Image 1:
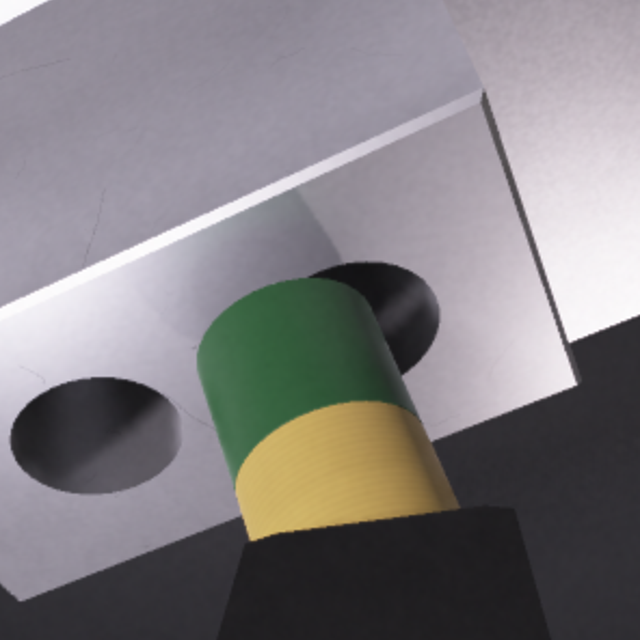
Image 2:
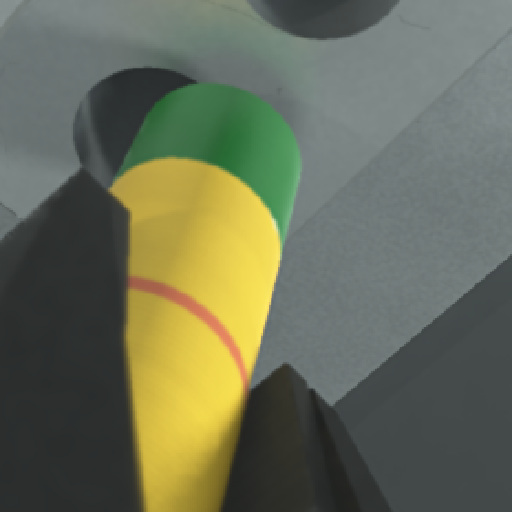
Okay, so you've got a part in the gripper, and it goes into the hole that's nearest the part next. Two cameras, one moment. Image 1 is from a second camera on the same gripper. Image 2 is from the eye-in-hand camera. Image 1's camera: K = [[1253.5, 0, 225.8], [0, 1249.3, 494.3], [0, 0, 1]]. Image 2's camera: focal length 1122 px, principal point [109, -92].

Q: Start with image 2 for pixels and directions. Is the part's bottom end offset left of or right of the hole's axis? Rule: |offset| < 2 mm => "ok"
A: right

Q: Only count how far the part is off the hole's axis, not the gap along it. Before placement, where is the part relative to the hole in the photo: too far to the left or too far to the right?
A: It's too far to the right.

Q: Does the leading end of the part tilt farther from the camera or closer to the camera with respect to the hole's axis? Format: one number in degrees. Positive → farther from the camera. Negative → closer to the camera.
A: -1

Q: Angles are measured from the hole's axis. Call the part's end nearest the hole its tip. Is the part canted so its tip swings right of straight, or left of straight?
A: Right

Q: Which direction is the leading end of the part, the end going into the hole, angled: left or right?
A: right

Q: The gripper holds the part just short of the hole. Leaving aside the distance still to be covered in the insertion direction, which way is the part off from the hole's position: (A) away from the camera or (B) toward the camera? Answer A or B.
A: B
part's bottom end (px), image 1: [284, 343]
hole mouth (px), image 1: [350, 333]
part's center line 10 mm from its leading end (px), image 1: [321, 440]
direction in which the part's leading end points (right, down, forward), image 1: [-0.24, -0.78, 0.58]
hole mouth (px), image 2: [152, 139]
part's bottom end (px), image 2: [219, 154]
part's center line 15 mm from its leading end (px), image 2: [180, 257]
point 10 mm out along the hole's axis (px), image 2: [137, 202]
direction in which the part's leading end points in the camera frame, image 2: [0.28, -0.32, 0.90]
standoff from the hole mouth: 2.8 mm
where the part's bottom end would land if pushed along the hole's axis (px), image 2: [221, 137]
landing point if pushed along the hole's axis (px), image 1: [278, 319]

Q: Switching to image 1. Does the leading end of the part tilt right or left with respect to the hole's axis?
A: left

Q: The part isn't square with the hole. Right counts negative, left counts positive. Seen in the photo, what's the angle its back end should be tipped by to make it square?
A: 5°
